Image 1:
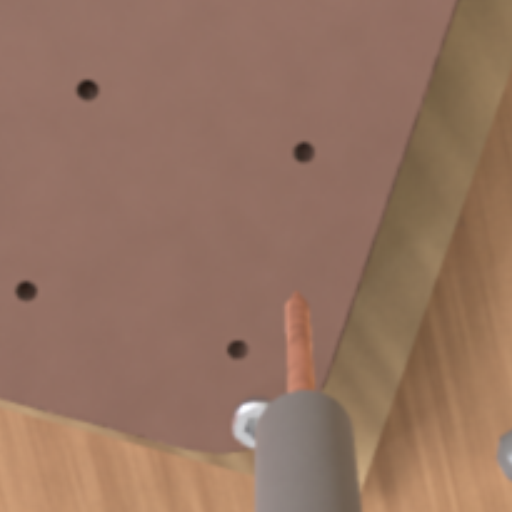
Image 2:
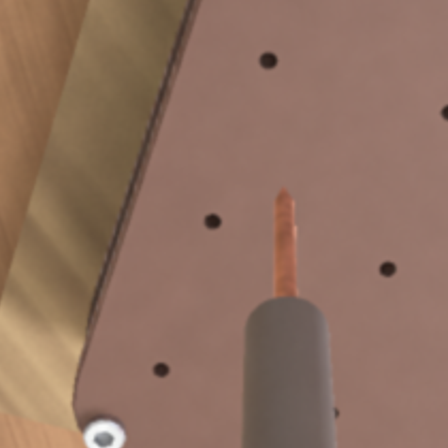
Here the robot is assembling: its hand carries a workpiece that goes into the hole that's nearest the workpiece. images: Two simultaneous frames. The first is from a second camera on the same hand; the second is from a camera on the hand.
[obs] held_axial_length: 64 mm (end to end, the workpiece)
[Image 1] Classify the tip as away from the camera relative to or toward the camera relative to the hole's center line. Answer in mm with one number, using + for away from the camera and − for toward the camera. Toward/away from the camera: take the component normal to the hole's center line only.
+0.8
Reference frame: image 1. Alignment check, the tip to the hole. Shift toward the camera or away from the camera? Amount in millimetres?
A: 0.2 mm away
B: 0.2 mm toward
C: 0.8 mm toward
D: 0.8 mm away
C
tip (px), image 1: [296, 292]
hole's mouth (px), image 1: [303, 152]
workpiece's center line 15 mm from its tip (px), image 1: [301, 388]
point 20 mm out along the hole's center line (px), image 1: [310, 237]
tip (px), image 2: [283, 187]
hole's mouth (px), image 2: [268, 60]
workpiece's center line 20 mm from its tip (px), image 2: [286, 324]
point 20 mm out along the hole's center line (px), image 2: [268, 149]
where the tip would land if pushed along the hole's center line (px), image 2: [281, 53]
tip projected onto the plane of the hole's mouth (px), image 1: [289, 161]
